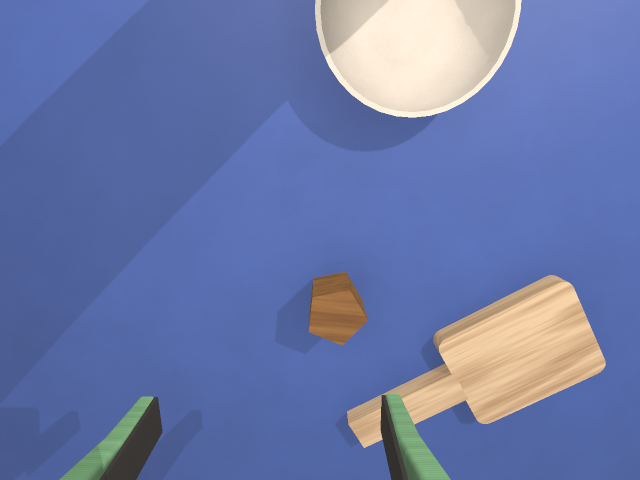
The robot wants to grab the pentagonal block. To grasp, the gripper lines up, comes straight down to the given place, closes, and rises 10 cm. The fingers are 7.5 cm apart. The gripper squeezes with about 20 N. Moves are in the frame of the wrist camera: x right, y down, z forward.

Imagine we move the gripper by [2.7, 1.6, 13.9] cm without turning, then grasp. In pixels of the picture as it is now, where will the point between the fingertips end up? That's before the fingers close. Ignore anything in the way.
[333, 342]

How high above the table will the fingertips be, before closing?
1.6 cm

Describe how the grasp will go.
The fingers miss it, and close on air.

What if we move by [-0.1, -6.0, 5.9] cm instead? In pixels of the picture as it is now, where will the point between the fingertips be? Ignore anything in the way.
[285, 238]

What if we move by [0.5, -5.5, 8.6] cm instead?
[300, 246]
